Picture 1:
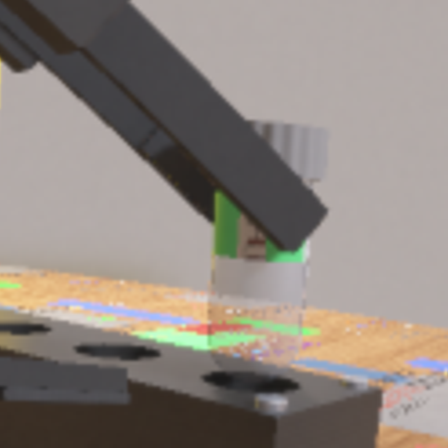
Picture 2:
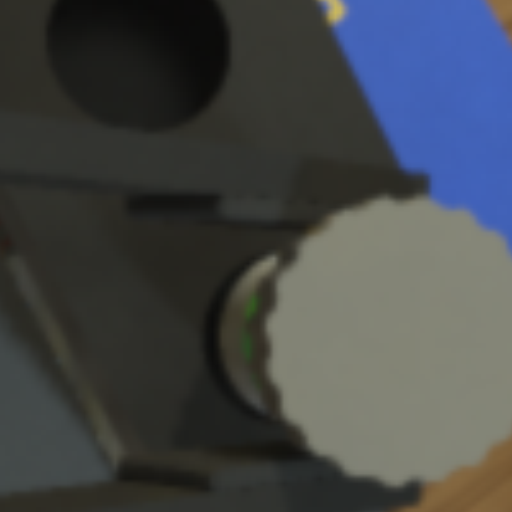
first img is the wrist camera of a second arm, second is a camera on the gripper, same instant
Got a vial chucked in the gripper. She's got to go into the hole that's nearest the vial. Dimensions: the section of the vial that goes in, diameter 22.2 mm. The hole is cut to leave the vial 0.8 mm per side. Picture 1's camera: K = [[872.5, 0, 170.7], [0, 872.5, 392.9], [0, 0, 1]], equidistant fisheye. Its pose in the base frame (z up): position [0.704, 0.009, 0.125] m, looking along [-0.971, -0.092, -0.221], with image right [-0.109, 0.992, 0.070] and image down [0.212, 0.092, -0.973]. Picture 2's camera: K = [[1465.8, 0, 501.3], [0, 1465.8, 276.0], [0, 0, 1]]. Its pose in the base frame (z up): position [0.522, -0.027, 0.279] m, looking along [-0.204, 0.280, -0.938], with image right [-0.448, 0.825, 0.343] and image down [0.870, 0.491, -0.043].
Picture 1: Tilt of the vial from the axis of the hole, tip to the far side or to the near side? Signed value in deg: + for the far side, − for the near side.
1
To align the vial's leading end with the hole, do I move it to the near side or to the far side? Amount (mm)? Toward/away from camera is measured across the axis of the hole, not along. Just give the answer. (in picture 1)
Near side, 0.3 mm
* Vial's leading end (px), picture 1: x=250, y=380
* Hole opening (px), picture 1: x=251, y=381
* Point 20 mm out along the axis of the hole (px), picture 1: x=258, y=297
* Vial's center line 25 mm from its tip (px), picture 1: x=258, y=275
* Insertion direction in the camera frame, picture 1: [-0.07, 0.97, 0.22]
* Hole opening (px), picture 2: x=291, y=337
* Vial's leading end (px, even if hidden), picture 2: x=292, y=335
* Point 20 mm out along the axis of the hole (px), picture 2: x=325, y=336
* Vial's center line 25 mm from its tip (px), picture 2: x=332, y=336
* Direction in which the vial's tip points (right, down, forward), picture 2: [-0.32, 0.03, 0.95]
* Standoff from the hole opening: 0.2 mm
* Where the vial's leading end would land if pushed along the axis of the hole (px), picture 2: x=291, y=335
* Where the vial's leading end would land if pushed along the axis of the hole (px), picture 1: x=250, y=381
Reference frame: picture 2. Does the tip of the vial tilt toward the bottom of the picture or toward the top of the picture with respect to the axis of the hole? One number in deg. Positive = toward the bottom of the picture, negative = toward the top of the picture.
-1
